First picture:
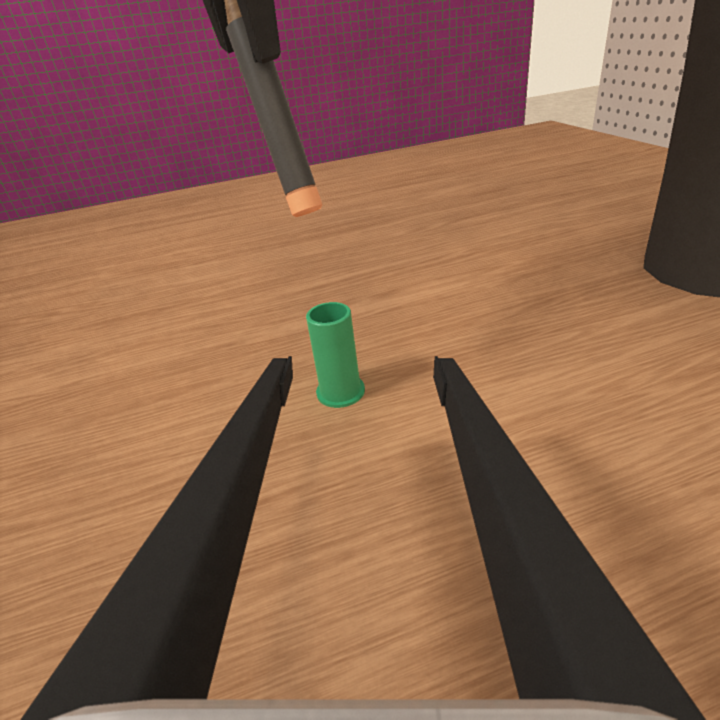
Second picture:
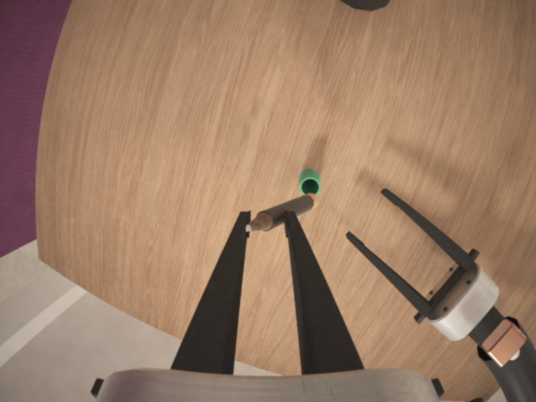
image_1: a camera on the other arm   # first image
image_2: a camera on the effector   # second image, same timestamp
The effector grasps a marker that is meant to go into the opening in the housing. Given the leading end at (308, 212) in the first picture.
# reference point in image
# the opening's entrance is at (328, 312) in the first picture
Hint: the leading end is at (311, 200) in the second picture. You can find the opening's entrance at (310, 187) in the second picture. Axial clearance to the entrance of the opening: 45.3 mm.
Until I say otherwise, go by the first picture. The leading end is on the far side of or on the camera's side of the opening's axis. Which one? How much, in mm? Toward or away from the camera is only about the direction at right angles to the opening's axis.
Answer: 1 mm to the camera's side

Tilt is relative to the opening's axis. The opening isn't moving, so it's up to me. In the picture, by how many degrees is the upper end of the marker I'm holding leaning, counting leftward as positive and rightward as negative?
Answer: 10°

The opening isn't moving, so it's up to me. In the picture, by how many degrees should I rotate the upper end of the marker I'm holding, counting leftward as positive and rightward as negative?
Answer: -10°

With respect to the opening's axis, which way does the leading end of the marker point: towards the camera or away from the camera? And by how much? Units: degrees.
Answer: 23° towards

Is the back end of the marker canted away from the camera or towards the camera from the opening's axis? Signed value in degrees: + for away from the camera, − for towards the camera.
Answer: +23
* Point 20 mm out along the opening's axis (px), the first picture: (321, 271)
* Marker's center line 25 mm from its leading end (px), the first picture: (285, 146)
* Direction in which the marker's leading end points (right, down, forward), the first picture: [0.32, 0.92, 0.22]
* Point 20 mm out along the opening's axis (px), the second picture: (310, 191)
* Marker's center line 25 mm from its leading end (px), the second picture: (297, 206)
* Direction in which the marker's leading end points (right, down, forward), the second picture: [0.54, -0.21, 0.82]
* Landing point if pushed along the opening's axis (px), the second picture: (310, 189)
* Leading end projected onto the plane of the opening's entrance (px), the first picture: (325, 314)
